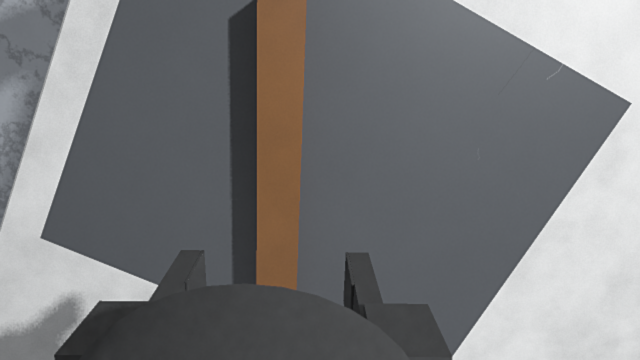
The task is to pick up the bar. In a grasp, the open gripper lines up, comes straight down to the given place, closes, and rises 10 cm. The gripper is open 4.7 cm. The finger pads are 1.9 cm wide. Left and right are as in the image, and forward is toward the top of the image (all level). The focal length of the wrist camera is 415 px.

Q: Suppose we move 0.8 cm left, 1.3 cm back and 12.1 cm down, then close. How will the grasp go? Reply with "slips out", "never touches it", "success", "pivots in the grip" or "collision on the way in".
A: success

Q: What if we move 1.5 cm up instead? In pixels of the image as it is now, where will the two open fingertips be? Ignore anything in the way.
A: (194, 300) and (348, 302)

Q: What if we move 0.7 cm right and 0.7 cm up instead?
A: (223, 286) and (368, 288)

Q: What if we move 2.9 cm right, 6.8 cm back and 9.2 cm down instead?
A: (300, 295) and (378, 296)

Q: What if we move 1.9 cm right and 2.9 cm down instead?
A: (269, 237) and (384, 239)
